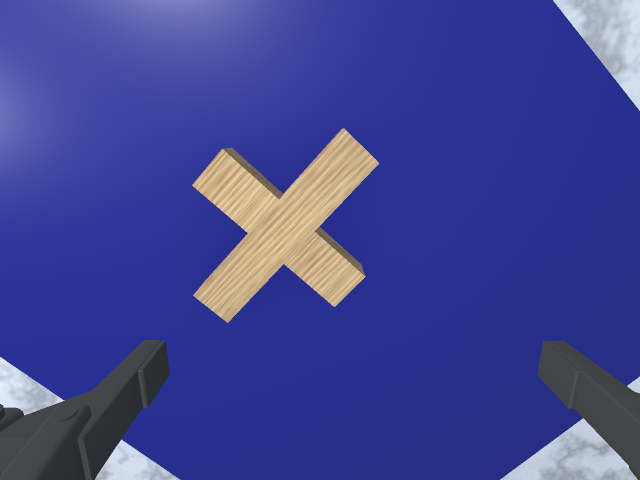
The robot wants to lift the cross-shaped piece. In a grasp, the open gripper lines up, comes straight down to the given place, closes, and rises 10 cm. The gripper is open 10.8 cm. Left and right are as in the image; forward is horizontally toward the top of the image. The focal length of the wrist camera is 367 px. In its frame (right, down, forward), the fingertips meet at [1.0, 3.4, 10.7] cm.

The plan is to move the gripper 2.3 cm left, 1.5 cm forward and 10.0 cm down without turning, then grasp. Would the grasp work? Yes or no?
Yes
